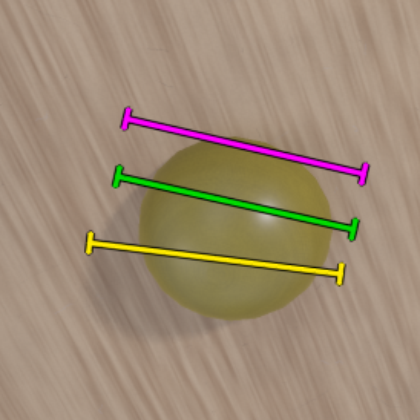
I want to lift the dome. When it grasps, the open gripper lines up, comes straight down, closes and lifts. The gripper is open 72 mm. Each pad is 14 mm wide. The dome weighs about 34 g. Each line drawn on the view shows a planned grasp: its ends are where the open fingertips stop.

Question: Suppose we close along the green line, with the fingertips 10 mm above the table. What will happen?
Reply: It's held firmly, and lifts cleanly.
